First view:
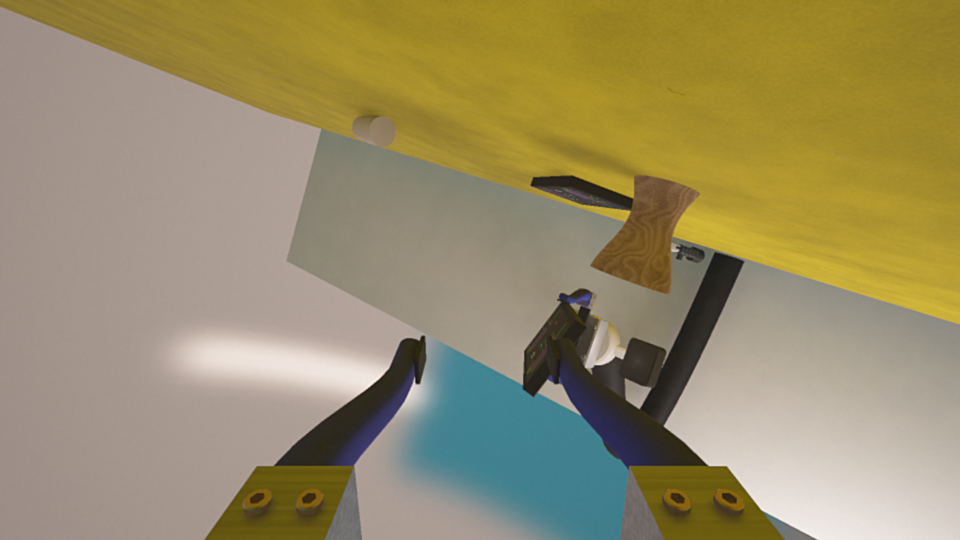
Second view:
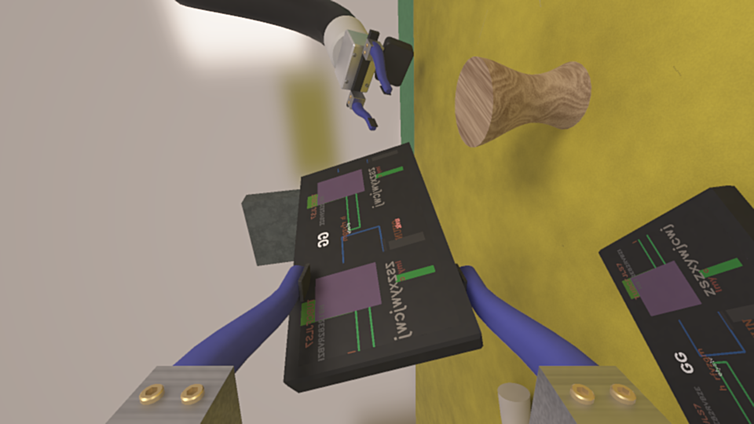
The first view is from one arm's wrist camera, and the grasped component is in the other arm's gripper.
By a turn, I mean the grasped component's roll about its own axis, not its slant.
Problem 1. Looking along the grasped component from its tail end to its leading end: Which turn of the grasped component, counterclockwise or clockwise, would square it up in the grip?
clockwise
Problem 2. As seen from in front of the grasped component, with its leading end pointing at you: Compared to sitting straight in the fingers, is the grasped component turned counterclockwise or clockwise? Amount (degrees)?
clockwise, 16 degrees
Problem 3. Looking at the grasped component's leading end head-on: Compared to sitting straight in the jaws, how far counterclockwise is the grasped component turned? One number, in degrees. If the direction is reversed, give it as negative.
-16
